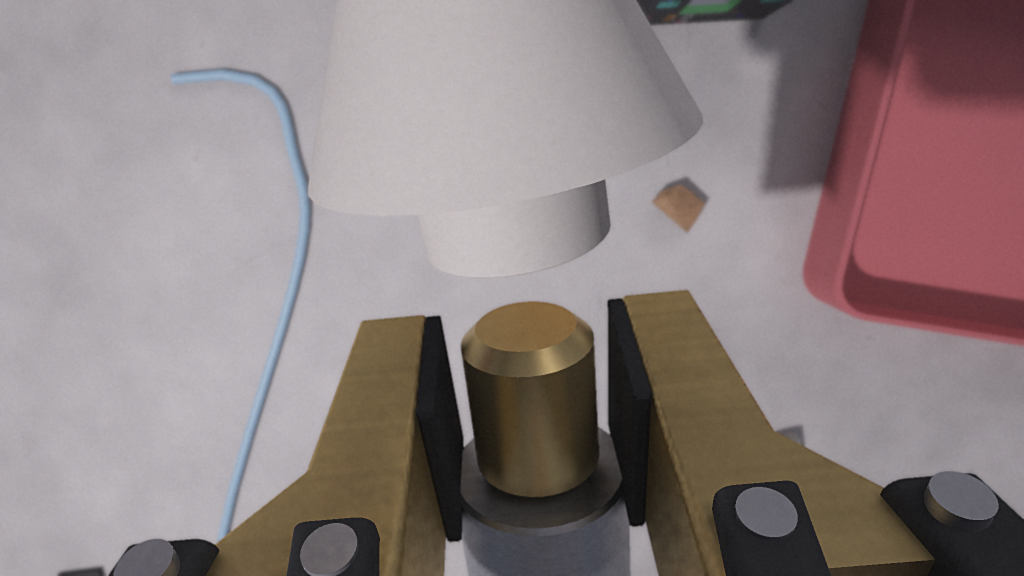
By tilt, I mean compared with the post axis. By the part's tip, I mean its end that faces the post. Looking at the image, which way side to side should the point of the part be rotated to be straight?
Left

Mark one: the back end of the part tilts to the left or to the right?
left
